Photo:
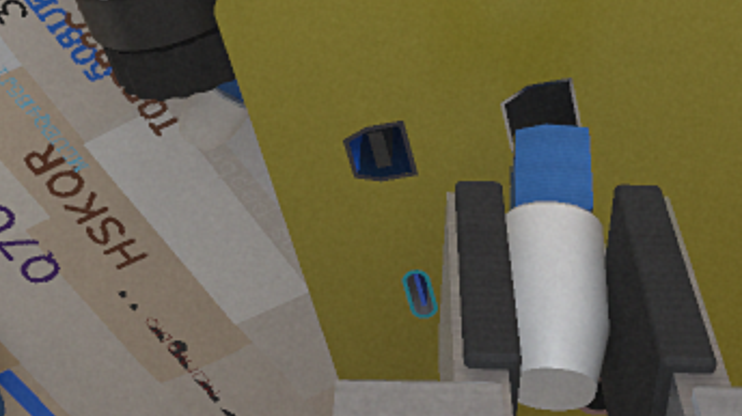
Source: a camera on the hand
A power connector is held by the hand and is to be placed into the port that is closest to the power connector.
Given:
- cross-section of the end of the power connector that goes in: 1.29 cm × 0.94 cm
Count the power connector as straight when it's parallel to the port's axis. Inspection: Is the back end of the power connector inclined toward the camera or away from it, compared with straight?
The back end is inclined 16.8° away from the camera.
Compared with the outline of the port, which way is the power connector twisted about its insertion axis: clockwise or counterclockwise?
It's twisted clockwise.
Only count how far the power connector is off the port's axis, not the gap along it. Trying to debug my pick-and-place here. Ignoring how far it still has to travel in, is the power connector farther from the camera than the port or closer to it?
Closer
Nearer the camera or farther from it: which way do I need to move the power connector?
Farther from it.
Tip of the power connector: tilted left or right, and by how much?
Right by 8.1°
